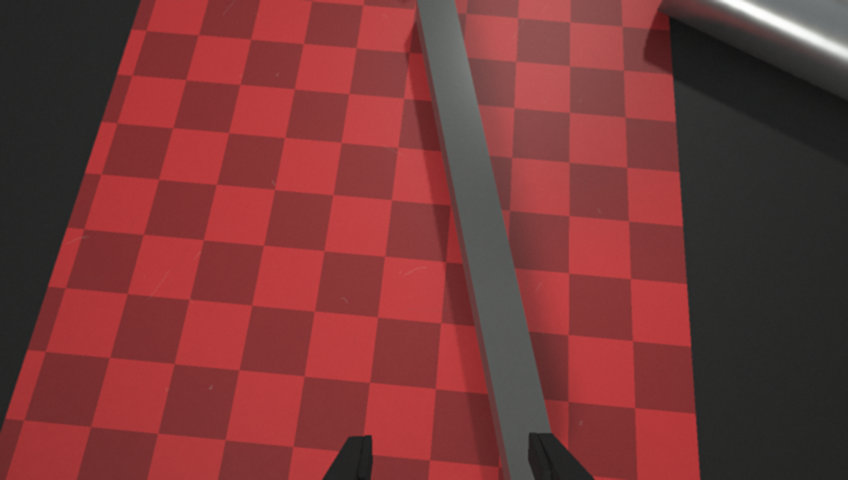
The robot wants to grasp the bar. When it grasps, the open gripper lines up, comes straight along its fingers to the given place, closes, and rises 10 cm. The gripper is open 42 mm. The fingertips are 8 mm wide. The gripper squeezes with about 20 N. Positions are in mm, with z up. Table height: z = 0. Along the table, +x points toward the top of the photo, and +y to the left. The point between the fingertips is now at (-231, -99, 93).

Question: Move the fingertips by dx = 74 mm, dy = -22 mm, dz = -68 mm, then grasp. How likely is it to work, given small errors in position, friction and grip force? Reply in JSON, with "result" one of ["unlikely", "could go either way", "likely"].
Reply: {"result": "unlikely"}
